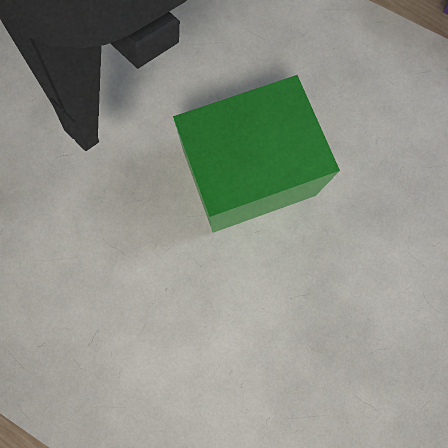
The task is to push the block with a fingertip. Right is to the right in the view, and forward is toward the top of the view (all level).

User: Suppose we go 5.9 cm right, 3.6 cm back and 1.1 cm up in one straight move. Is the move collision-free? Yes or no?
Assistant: Yes
